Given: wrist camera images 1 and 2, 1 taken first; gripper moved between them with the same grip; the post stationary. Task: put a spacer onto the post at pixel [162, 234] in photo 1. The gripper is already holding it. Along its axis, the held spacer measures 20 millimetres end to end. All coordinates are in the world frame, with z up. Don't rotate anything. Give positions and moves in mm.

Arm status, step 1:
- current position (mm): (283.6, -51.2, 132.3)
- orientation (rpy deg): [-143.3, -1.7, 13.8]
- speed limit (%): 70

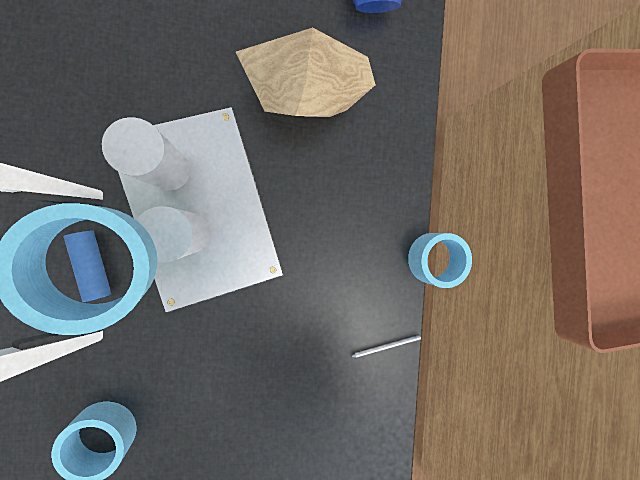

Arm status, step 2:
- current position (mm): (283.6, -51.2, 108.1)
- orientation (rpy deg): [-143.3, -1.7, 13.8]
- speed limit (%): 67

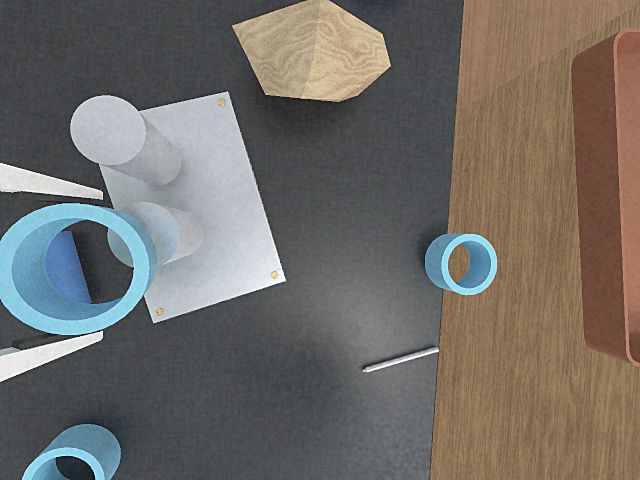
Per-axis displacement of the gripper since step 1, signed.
(0.0, 0.0, -24.2)
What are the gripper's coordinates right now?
(283.6, -51.2, 108.1)
